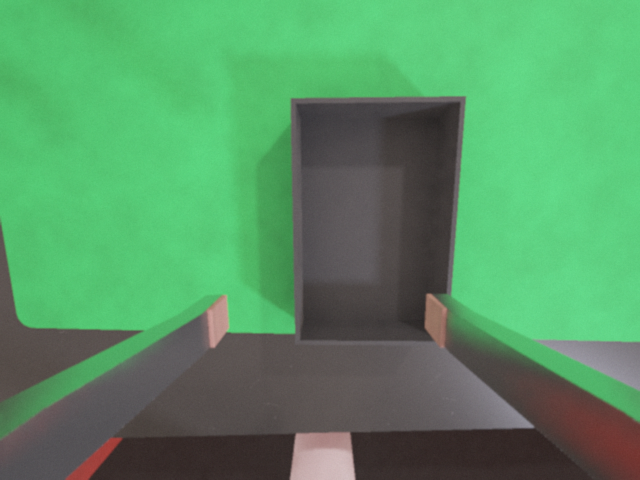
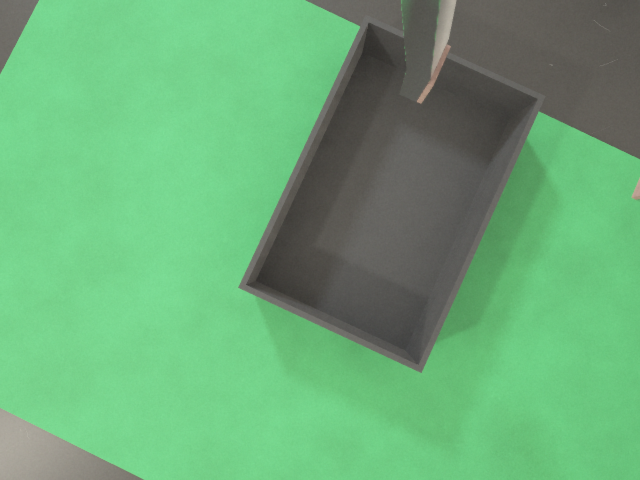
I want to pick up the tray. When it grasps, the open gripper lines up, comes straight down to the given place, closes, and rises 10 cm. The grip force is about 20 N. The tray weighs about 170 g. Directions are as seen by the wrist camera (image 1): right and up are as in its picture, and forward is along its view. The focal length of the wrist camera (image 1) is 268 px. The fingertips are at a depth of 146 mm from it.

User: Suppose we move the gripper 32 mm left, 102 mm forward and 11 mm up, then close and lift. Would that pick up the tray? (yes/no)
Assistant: yes
